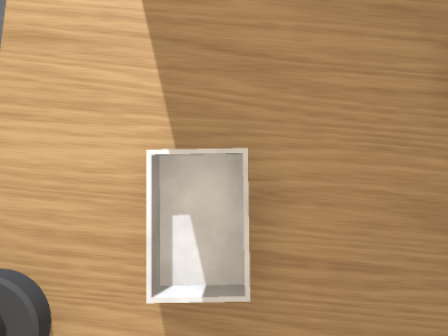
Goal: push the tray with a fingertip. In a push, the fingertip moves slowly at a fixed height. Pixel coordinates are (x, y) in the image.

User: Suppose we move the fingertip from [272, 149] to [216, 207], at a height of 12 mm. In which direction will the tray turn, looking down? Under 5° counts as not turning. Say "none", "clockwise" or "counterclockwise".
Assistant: counterclockwise
